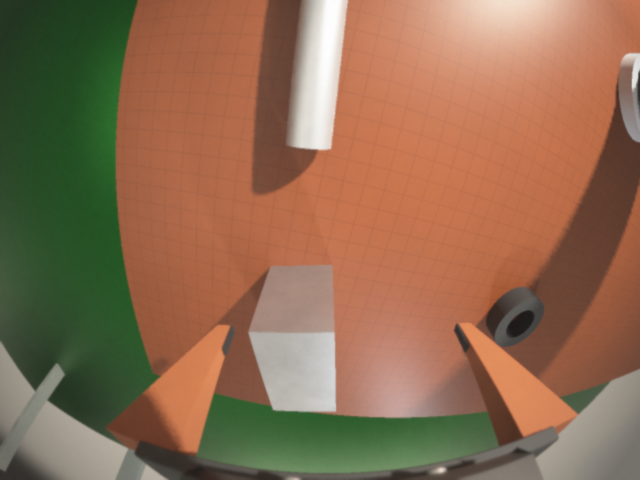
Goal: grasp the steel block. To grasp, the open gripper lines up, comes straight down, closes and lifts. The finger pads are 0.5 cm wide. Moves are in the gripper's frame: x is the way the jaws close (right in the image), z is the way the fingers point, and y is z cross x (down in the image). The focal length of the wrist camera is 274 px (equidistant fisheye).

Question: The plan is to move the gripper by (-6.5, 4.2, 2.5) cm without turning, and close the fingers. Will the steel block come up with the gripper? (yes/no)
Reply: no

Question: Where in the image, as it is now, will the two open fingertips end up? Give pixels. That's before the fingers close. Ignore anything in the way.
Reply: (170, 339) and (322, 352)

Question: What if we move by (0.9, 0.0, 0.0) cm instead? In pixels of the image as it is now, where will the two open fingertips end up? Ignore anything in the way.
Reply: (253, 330) and (470, 324)

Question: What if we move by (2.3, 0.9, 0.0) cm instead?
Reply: (283, 344) and (486, 334)

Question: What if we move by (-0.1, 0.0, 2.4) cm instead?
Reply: (244, 298) and (437, 297)

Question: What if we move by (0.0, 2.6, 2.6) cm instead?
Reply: (253, 330) and (428, 329)

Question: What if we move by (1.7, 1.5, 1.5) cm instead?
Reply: (277, 331) and (464, 326)

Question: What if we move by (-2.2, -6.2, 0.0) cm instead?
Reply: (160, 202) and (440, 200)

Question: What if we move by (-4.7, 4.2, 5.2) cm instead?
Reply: (204, 316) and (348, 323)

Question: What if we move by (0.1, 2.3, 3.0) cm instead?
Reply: (255, 323) and (428, 322)
